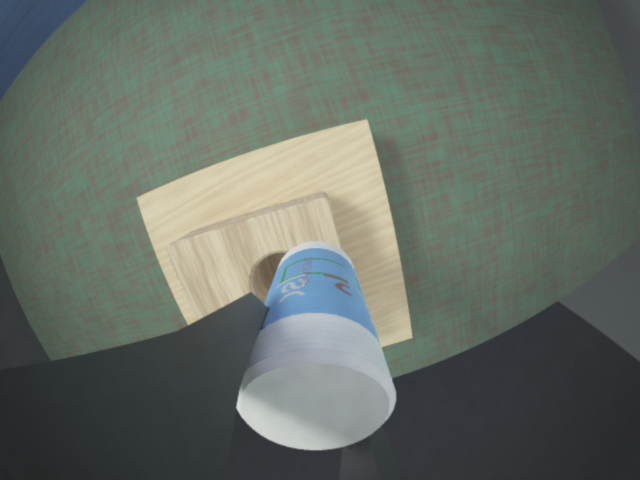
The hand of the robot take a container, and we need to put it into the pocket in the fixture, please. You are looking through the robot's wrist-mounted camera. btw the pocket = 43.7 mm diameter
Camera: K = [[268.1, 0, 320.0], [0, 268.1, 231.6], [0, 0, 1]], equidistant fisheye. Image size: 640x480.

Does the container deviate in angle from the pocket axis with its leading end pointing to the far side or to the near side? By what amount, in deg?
0°

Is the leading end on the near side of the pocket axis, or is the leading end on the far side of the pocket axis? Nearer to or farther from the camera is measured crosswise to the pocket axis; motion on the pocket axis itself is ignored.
Near side

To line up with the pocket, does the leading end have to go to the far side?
Yes

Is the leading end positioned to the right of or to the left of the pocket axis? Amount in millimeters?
Right, 17.2 mm

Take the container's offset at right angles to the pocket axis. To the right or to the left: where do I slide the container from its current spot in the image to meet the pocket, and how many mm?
To the left, 17.2 mm

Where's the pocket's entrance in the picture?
x=284, y=285

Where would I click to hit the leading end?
x=316, y=277

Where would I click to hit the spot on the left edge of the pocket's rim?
x=251, y=279

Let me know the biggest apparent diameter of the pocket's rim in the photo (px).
67 px

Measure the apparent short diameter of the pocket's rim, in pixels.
60 px

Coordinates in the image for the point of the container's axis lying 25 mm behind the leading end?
x=315, y=301

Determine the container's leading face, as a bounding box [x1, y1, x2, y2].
[281, 244, 350, 307]

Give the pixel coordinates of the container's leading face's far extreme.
x=310, y=307

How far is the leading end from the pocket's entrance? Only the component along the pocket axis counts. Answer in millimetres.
29.8 mm

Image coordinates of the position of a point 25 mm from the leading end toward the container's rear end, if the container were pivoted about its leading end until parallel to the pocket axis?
x=315, y=301

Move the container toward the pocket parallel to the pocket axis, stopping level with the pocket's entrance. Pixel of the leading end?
x=316, y=258
